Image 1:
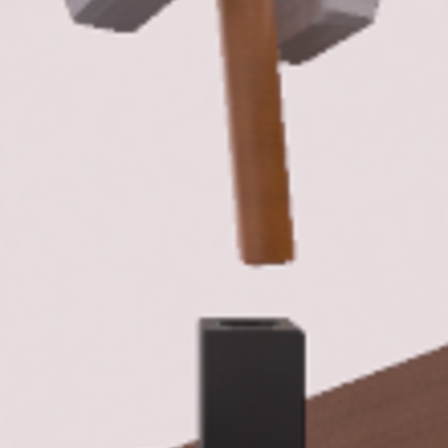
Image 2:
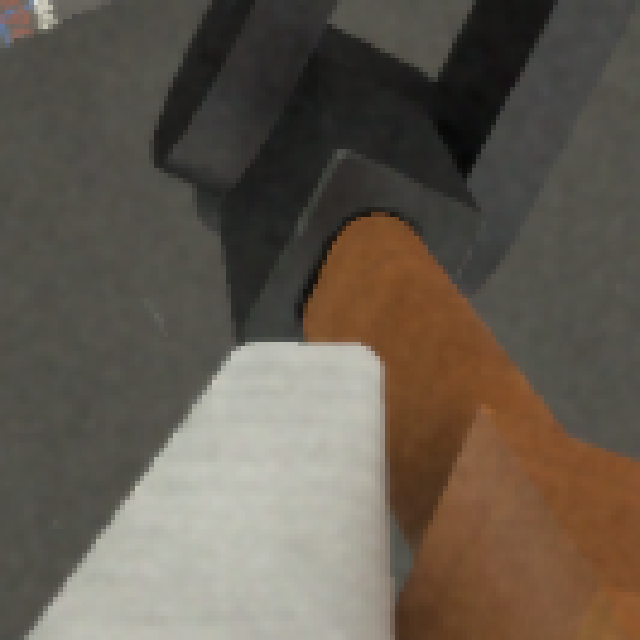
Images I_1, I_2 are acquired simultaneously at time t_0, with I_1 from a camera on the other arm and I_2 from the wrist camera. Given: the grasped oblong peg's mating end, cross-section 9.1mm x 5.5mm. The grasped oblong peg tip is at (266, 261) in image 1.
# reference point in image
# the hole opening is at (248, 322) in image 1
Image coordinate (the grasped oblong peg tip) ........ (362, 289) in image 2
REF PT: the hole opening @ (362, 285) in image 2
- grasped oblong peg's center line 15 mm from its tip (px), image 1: (254, 118)
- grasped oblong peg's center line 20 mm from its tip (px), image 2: (458, 444)
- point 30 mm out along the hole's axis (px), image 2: (443, 539)
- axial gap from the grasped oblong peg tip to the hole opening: 7 mm
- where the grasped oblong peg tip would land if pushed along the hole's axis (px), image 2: (348, 247)
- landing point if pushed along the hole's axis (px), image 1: (266, 324)
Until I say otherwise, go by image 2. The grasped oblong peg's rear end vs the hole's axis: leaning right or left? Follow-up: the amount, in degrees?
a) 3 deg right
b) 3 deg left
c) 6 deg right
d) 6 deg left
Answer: c
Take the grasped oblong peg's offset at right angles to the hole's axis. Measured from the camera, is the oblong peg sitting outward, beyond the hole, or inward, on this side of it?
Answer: Inward
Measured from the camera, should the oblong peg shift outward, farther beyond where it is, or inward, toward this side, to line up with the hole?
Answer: Outward
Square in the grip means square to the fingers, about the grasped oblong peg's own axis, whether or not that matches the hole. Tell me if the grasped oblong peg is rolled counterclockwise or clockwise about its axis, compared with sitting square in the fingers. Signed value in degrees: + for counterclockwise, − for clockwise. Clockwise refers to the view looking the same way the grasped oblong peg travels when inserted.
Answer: -23
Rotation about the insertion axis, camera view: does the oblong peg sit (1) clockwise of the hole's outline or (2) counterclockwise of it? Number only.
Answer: 2
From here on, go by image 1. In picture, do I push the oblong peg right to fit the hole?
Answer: No
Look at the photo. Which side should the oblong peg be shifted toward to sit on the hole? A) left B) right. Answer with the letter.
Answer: A
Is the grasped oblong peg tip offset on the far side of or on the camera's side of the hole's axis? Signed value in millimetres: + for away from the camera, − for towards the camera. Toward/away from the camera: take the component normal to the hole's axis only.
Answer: -2
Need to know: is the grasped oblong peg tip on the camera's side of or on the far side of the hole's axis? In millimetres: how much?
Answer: 2 mm to the camera's side
